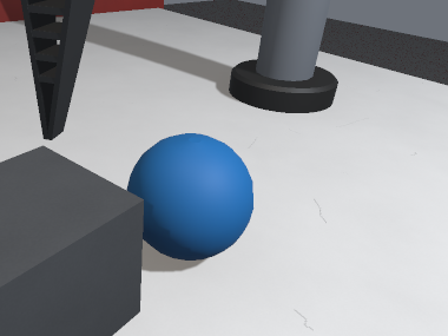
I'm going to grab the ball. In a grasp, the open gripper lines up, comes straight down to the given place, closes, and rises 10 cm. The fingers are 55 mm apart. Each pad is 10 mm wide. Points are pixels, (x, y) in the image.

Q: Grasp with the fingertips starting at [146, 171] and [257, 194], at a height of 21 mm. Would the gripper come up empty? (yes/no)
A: yes
